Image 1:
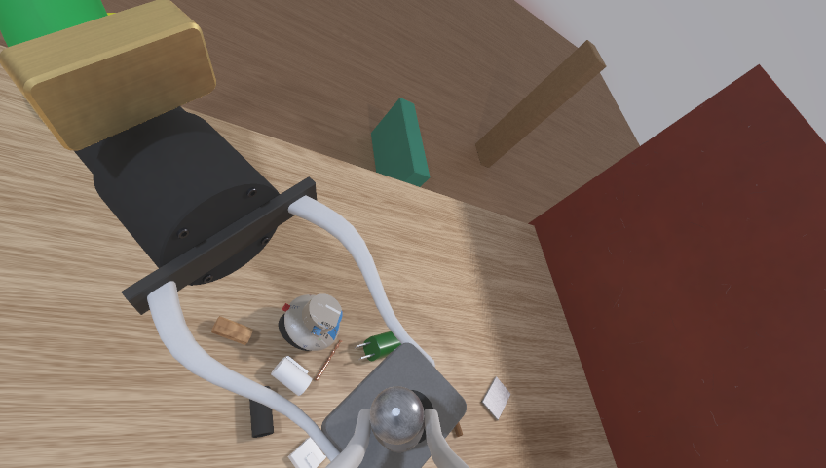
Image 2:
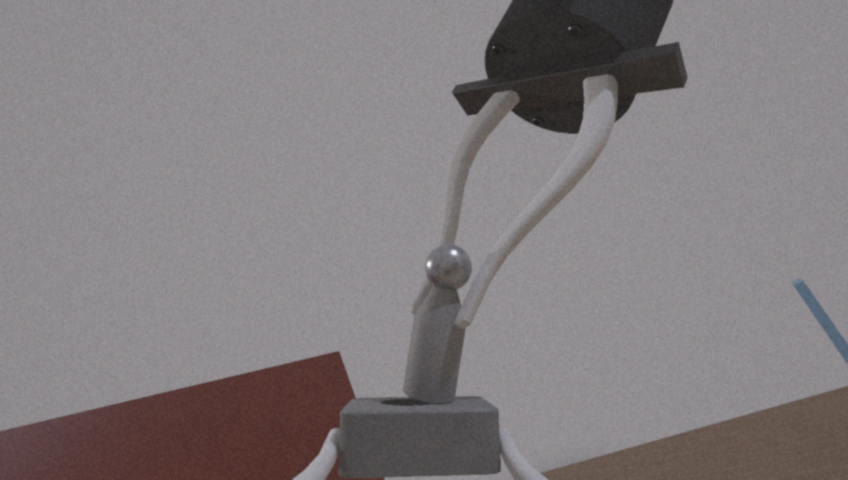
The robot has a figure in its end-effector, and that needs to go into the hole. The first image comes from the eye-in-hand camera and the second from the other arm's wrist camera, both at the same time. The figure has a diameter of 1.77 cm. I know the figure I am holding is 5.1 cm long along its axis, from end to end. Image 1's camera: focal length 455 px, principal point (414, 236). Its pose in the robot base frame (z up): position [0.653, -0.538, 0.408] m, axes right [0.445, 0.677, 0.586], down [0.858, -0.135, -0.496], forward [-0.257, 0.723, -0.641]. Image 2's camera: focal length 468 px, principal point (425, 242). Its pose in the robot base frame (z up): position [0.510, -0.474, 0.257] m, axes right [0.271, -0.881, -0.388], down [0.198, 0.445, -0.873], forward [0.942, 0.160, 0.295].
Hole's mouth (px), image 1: (410, 416)
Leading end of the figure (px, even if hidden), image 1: (399, 426)
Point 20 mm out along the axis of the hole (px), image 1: (425, 413)
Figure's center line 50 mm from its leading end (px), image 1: (396, 412)
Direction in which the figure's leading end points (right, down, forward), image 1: [-0.01, 0.45, 0.89]
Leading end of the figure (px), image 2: (428, 394)
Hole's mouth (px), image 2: (410, 401)
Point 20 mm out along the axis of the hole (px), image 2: (410, 340)
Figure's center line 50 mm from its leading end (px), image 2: (451, 246)
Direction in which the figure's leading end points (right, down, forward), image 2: [-0.15, 0.99, 0.00]
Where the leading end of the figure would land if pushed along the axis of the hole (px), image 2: (428, 401)
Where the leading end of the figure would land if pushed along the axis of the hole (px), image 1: (398, 427)
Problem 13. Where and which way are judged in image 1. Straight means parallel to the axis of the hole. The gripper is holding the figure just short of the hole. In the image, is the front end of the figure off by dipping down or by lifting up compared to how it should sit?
down
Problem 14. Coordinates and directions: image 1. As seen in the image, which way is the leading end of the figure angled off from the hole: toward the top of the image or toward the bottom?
bottom
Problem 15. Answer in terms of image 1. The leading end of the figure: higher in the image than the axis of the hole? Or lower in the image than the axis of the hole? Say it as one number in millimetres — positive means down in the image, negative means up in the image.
+4
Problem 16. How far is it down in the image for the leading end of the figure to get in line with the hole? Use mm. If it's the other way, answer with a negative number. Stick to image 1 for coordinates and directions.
-4
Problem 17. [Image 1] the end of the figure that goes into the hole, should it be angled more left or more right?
left
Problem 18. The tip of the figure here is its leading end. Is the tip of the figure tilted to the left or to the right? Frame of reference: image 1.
The tip is tilted to the right.
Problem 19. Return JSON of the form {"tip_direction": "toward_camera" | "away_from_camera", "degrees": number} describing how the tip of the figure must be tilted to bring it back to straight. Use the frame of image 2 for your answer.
{"tip_direction": "toward_camera", "degrees": 12.3}
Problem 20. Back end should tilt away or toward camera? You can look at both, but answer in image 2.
away
